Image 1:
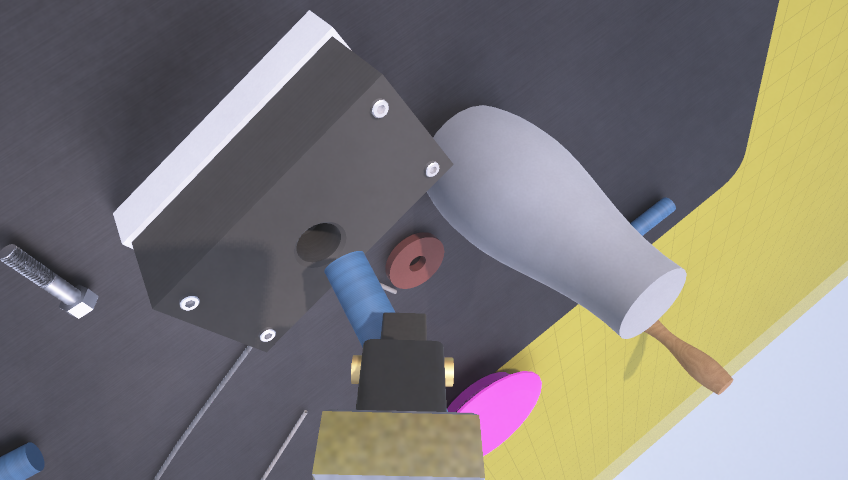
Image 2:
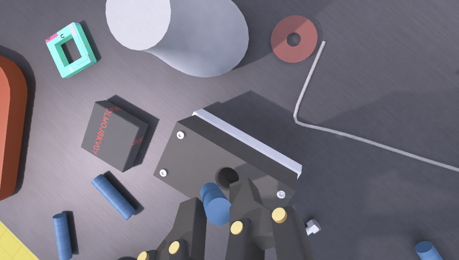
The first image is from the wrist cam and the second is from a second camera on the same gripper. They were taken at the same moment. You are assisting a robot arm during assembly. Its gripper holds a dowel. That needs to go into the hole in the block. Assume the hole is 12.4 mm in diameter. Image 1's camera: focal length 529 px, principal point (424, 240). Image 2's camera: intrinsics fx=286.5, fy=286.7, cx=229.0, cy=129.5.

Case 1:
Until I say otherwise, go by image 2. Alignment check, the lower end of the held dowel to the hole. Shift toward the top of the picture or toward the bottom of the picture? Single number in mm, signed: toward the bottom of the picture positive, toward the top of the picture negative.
-2.5

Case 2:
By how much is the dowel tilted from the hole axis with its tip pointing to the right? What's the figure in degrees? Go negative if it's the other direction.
-23

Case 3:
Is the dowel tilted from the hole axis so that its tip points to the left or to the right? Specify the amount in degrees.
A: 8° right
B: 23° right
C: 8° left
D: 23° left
D

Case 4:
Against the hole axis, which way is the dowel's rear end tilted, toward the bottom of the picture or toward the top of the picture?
up

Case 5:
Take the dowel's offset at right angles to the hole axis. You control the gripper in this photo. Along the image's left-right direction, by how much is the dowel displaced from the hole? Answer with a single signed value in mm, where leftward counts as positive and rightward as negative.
+5.0 mm

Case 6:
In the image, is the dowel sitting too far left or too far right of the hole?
Left
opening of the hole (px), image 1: (320, 245)
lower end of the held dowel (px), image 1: (344, 262)
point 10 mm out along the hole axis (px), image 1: (337, 268)
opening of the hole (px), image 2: (227, 178)
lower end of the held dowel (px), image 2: (210, 192)
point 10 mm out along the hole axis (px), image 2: (222, 185)
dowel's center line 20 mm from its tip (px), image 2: (214, 200)
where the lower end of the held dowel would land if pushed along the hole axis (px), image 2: (218, 182)
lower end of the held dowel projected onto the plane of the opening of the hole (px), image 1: (319, 228)
